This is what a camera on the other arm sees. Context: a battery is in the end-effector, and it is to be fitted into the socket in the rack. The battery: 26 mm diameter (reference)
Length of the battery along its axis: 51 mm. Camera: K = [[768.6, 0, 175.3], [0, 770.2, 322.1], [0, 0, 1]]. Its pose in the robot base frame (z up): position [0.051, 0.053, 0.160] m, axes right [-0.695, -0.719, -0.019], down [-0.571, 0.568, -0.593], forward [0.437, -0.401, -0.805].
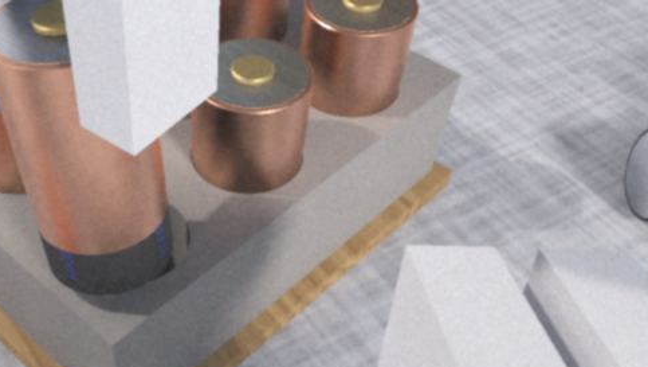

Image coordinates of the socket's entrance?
(128, 237)

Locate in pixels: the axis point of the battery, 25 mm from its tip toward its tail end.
(89, 151)

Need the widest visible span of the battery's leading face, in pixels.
126

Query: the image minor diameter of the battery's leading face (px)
87

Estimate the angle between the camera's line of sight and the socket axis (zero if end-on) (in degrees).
43

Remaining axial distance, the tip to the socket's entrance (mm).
3.8 mm

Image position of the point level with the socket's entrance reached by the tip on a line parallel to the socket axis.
(112, 261)

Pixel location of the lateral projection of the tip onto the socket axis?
(127, 224)

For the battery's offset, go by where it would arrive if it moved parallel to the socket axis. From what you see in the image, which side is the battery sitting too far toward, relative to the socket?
The left

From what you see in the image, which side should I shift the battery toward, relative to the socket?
The right

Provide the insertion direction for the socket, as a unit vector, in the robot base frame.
[0.00, 0.00, -1.00]

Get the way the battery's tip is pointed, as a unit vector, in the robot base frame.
[-0.09, -0.01, -1.00]

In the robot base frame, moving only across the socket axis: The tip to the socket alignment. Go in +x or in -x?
+x

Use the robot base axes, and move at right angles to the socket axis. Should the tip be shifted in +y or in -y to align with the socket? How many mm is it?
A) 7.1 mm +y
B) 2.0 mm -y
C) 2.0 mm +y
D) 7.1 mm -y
D

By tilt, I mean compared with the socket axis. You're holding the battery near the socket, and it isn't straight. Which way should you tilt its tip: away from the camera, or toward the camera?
away

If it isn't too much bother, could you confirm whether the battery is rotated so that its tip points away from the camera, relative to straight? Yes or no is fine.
No

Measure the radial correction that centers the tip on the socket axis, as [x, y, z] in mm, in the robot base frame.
[2.7, -7.1, 0.0]

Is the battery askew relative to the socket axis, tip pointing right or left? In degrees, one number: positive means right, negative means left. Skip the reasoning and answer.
+4

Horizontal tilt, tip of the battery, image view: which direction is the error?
Right

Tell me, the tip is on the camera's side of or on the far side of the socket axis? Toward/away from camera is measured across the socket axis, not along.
Camera's side

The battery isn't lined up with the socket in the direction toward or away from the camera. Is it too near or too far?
Too near

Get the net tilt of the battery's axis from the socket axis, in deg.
5
